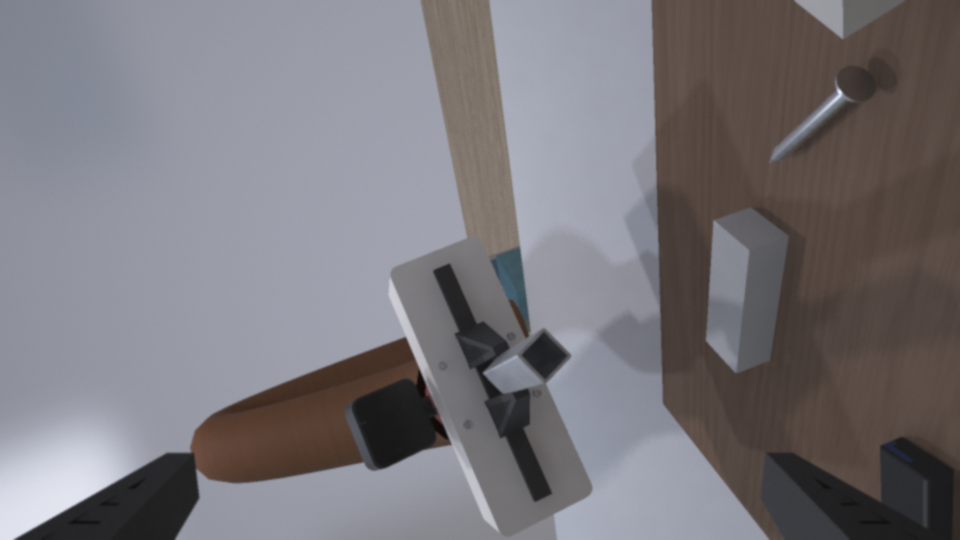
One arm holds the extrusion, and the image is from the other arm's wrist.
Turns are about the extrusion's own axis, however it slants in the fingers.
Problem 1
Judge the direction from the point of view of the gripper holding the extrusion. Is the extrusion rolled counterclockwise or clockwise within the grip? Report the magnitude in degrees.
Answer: 21 degrees clockwise

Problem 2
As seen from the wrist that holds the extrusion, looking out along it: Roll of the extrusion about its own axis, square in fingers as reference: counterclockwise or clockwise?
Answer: clockwise
